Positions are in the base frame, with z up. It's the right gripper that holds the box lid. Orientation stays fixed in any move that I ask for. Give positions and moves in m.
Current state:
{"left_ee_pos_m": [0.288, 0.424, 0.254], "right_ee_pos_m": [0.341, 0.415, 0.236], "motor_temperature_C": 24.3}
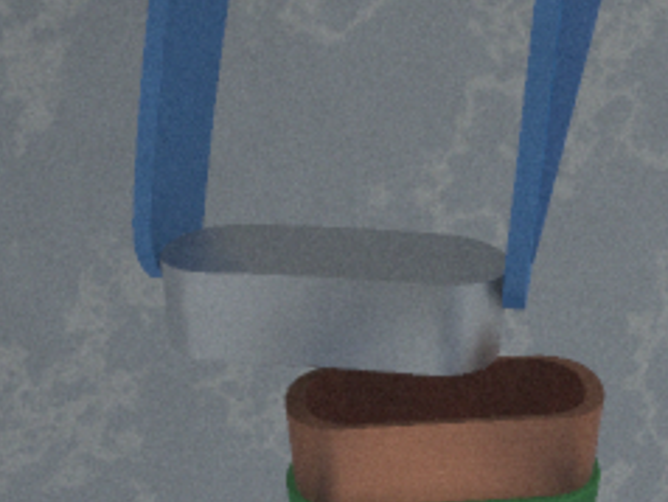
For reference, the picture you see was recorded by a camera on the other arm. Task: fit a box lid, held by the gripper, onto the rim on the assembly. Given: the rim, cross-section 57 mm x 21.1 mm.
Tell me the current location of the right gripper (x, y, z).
[0.341, 0.415, 0.236]
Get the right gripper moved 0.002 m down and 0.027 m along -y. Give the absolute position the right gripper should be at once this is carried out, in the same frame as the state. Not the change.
[0.341, 0.388, 0.234]
